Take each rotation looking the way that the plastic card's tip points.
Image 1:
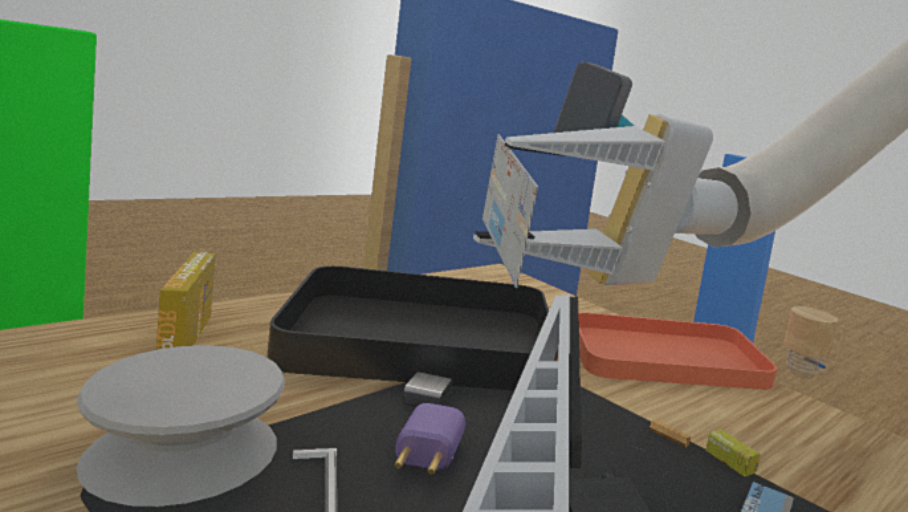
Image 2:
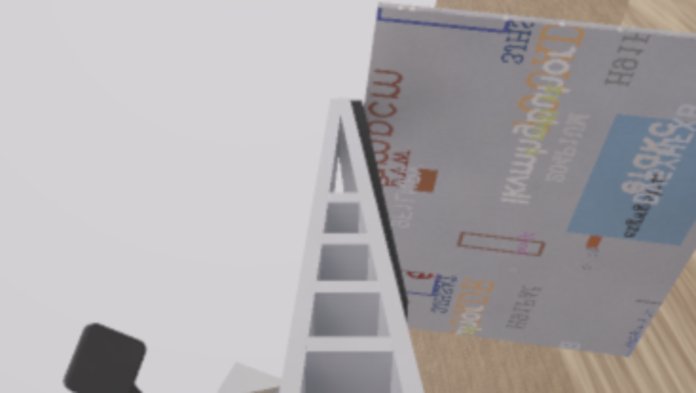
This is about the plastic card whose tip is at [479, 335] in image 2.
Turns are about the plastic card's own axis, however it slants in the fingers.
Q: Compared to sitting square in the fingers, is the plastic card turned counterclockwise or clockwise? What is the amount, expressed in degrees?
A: Clockwise, 8°
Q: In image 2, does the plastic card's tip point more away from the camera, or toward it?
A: Away
